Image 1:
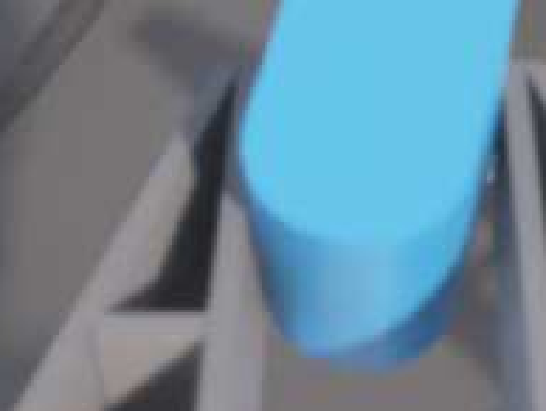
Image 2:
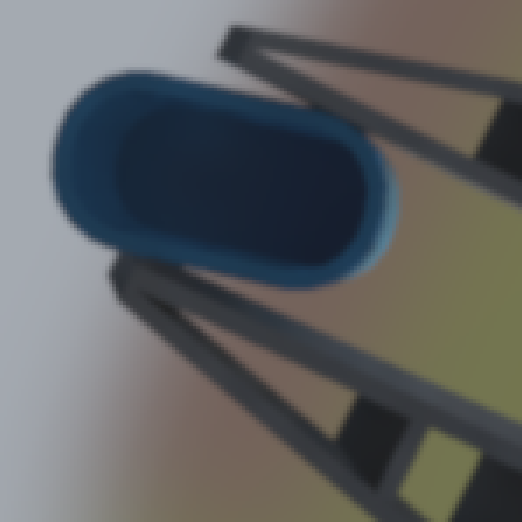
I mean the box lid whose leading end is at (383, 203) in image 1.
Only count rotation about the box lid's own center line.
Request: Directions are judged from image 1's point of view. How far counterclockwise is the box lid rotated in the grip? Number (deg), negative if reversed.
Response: -13.4
